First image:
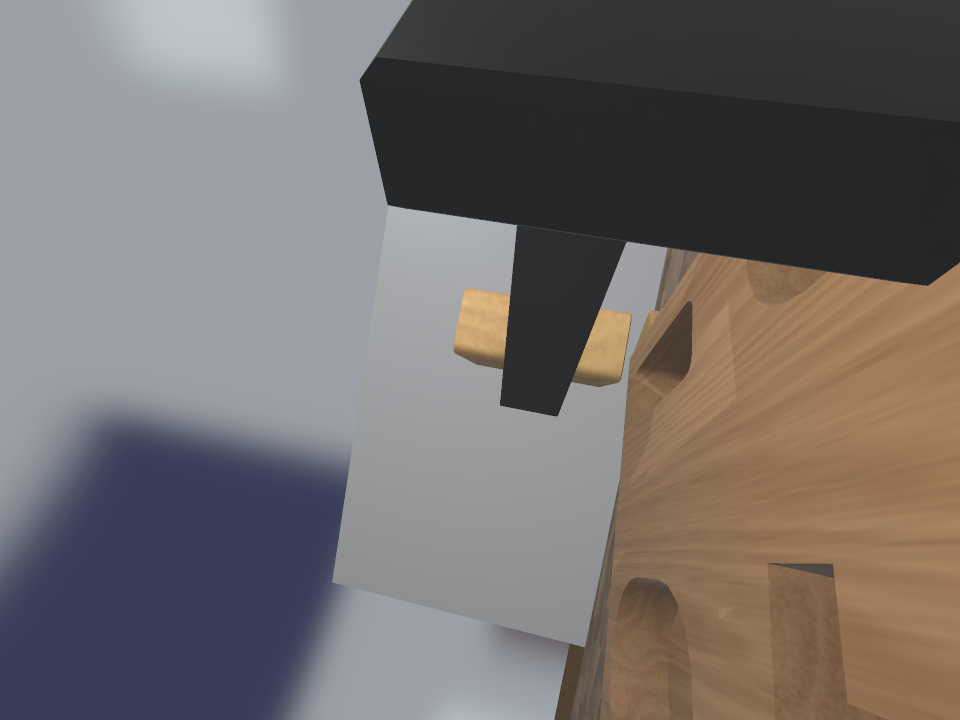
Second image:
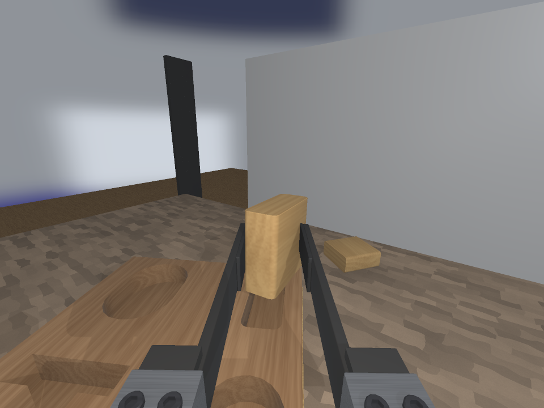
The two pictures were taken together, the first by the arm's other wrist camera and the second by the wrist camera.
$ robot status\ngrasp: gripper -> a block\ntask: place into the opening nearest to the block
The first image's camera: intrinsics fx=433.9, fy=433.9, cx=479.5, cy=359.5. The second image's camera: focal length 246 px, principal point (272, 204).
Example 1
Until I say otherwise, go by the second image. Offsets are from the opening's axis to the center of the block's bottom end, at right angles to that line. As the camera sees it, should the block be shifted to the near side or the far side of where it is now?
the near side

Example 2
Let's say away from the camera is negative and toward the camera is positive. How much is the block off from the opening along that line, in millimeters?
-6 mm

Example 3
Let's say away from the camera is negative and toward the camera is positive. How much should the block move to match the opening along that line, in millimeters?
+6 mm

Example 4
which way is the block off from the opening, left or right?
right

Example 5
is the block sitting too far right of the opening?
yes

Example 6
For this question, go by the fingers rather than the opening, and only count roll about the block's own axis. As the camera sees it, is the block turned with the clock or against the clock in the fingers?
with

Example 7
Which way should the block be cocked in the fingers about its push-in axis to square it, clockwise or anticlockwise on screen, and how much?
anticlockwise, 26.1°

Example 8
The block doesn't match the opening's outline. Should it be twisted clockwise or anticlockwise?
anticlockwise

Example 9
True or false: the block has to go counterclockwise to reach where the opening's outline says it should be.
True.

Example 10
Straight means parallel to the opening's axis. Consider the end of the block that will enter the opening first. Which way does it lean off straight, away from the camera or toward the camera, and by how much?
Toward the camera, 2.1°

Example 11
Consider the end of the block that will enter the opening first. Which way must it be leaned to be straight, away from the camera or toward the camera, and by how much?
Away from the camera, 2.1°

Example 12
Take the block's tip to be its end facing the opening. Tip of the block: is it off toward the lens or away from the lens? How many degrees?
Toward the lens, 2.1°
